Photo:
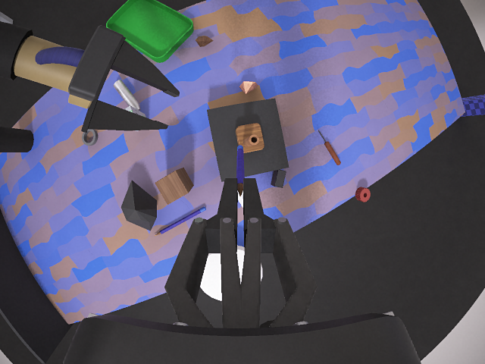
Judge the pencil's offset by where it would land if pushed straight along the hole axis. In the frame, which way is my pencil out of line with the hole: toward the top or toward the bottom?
bottom

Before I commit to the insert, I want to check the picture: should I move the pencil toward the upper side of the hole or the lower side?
Move it toward the upper side in the picture.

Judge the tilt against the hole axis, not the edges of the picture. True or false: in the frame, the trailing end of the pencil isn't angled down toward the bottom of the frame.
False

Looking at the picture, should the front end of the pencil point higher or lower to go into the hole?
lower

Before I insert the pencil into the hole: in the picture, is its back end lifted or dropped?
Dropped

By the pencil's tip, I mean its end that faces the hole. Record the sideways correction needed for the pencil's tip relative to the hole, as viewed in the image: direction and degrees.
Left, 6°

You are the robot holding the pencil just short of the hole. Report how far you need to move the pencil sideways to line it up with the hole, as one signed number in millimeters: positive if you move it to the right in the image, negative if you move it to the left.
+18.9 mm

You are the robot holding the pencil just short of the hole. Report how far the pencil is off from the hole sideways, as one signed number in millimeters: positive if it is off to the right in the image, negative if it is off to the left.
-18.9 mm
